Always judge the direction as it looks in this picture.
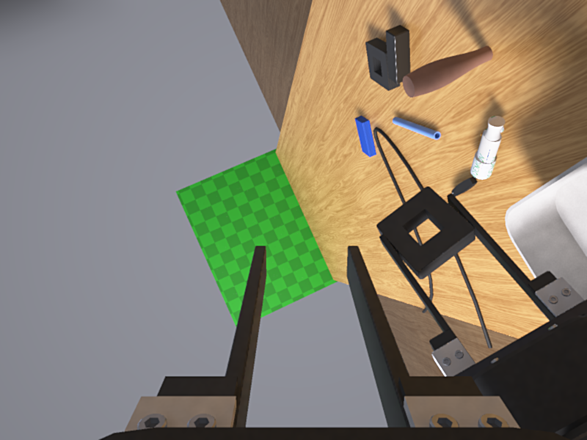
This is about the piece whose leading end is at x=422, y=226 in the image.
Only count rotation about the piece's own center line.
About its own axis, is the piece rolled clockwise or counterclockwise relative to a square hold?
counterclockwise
